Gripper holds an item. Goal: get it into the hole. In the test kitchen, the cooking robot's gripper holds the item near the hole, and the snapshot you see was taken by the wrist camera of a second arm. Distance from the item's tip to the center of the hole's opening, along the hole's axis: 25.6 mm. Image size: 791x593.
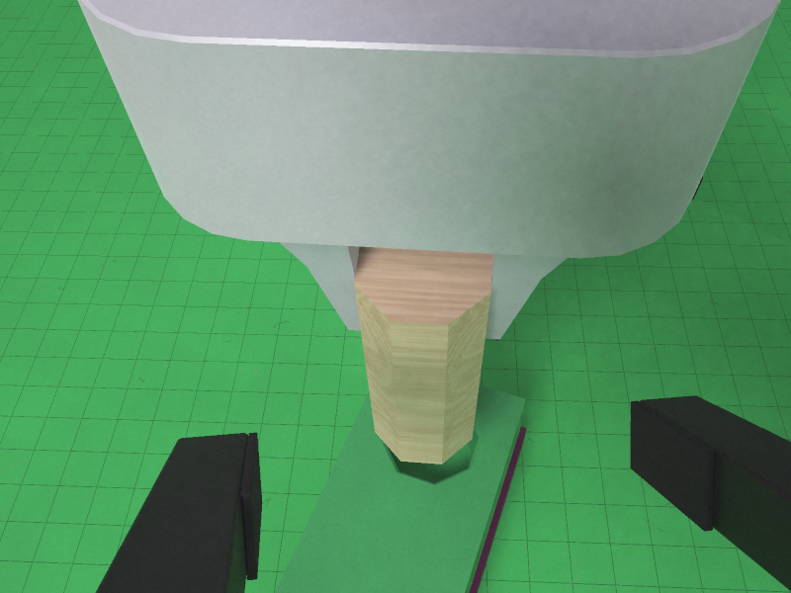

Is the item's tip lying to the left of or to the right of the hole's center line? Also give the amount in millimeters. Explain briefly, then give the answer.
Tip at (424, 416), hole at (431, 438)
Gap along the axis ≈ 25.6 mm
Pushed straight in, it lands at (424, 458)
Its miss has a component of 6.9 px left
Scale that way ≈ 3.15 px/mm
Offset = 6.9 / 3.15 = 2.2 mm
So: 2.2 mm left
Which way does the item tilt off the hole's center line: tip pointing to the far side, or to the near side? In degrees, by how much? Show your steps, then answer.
Tip at (424, 416)
50 mm back along its center line: (424, 330)
If it were straight, that would be at (425, 310)
The difference has a component of 19.4 px to the near side
At about 3.34 px/mm, that's 19.4 / 3.34 = 5.8 mm
Its top leans asin(5.8 / 50) = 7° that way, so its tip points to the far side
So: 7° to the far side
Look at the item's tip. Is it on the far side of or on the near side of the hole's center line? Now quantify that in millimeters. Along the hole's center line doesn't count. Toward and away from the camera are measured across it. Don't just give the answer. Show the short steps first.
Tip at (424, 416), hole at (431, 438)
Gap along the axis ≈ 25.6 mm
Pushed straight in, it lands at (424, 458)
Its miss has a component of 20.8 px to the near side
Scale that way ≈ 2.82 px/mm
Offset = 20.8 / 2.82 = 7.4 mm
So: 7.4 mm to the near side
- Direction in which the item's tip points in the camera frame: [0.03, 0.54, 0.84]
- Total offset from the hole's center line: 7.7 mm
